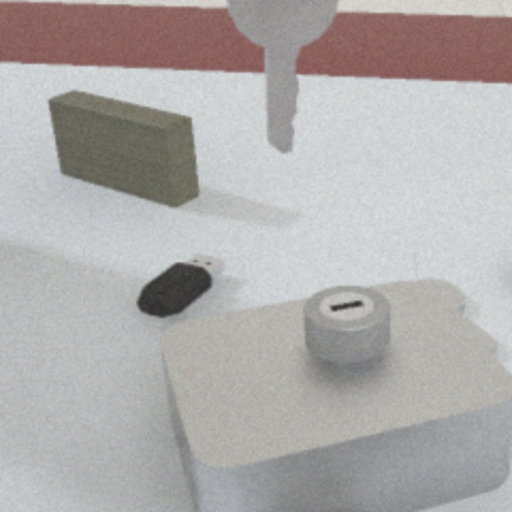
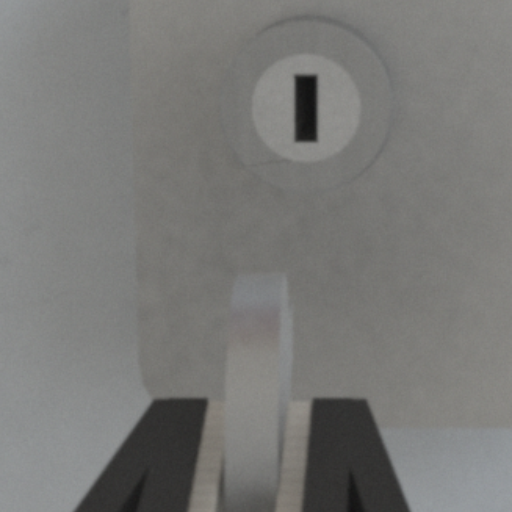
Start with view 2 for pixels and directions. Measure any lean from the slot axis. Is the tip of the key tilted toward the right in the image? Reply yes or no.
no
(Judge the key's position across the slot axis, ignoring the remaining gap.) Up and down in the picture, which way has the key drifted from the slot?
Down
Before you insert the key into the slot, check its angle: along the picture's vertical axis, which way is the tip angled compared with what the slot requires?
Down
